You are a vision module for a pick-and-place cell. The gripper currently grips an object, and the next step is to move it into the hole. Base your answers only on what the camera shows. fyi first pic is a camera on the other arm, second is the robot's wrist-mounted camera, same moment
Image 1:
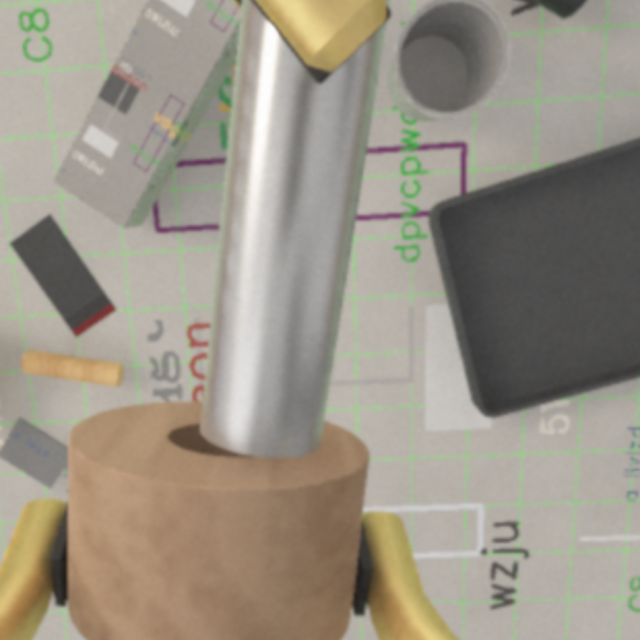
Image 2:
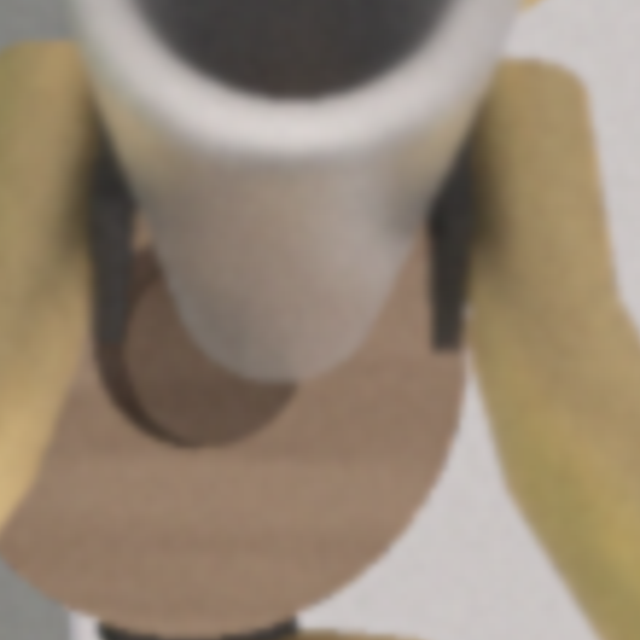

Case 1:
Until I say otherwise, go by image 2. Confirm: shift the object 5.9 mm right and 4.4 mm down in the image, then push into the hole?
Not yet. That move goes the wrong way. Swing the object's back end 3.6° left and 2.7° down in the image, pivoting on its leading end. Move the object 5.9 mm left and 4.4 mm down in the image. Then push it straight in.
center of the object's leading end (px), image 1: [260, 434]
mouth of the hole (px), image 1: [227, 438]
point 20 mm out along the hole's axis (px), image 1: [236, 290]
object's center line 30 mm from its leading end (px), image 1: [291, 190]
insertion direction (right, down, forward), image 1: [-0.07, 0.96, 0.29]
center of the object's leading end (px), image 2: [279, 274]
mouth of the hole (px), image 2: [201, 336]
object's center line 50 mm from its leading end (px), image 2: [284, 157]
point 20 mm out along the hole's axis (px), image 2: [172, 323]
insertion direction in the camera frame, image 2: [0.01, 0.23, 0.97]
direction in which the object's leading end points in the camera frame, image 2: [-0.06, 0.28, 0.96]
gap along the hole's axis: 2.6 mm
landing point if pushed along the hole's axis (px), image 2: [281, 276]
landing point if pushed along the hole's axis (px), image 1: [259, 454]

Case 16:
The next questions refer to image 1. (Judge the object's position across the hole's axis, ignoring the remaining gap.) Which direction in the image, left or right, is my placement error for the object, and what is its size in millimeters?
Right, 4.4 mm

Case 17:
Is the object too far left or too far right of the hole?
right
